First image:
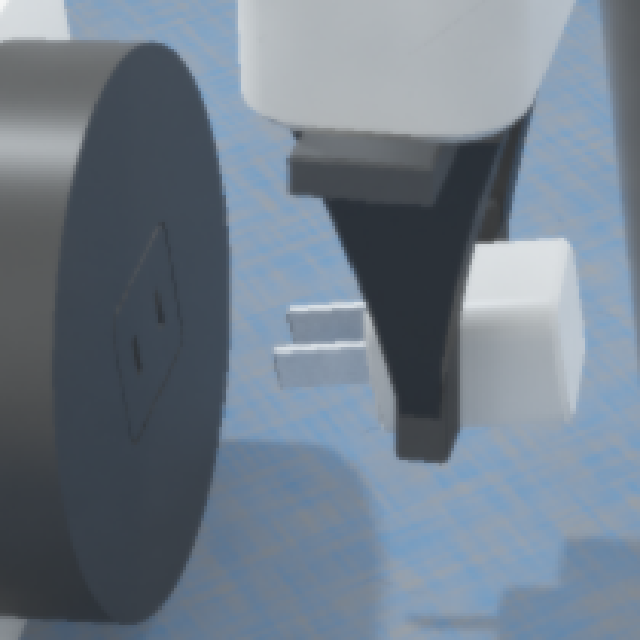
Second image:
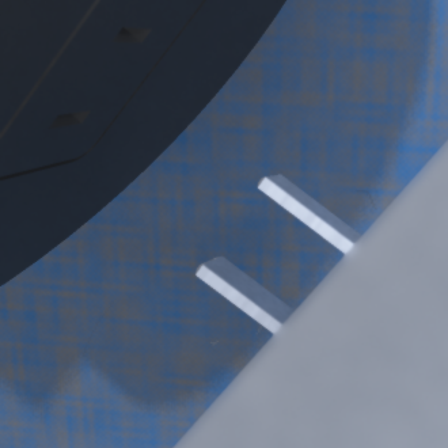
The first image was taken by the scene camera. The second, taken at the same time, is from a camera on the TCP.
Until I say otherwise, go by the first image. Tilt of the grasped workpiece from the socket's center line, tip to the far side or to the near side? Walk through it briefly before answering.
Tip at [283, 347]
30 mm back along its center line: [477, 335]
If it were straight, that would be at [475, 355]
The difference has a component of 1.9 px to the far side
At about 1.39 px/mm, that's 1.9 / 1.39 = 1.4 mm
Its tail end leans asin(1.4 / 30) = 3° that way, so its tip points to the near side
=> Near side
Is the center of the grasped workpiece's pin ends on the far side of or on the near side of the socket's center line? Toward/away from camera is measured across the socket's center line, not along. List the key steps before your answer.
The first image: tip at [283, 347], socket at [148, 332]
The second image: tip at [236, 221], socket at [101, 78]
Let g be the gap along the axis, d the offset away from the first image's camera, and s the offset downward in the first image
s ≈ 1.4 mm
In the first image it looks 20.5 mm out along the axis: 0.95 g + 0.3 d = 20.5
In the second image it looks 2.2 mm across the axis (down is positive): -0.97 d + 0.24 s = 2.2
Solving: g = 22.2 mm, d = -1.9 mm
=> Near side
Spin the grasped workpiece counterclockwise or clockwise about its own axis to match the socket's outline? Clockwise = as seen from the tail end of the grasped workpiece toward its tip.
Counterclockwise
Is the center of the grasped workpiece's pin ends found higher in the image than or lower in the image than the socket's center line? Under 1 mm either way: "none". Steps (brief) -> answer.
Tip at [283, 347], socket at [148, 332]
Gap along the axis ≈ 22.2 mm
Pushed straight in, it lands at [144, 341]
Its miss has a component of 9.3 px toward the bottom of the picture
Scale that way ≈ 6.5 px/mm
Offset = 9.3 / 6.5 = 1.4 mm
=> Lower
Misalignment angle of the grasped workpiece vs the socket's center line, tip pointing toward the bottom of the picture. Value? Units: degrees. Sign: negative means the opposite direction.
6
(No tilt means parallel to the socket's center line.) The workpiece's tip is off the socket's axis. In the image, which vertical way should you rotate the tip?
Up
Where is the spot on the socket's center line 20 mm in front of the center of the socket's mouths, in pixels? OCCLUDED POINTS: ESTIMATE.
[273, 337]
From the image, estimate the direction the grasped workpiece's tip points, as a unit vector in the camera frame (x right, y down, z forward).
[-0.98, 0.07, 0.17]
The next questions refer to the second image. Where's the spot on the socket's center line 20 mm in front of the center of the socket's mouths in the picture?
[234, 194]
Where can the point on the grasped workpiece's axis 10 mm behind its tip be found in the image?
[304, 272]
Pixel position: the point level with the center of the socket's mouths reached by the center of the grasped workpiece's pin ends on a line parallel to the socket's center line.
[89, 93]
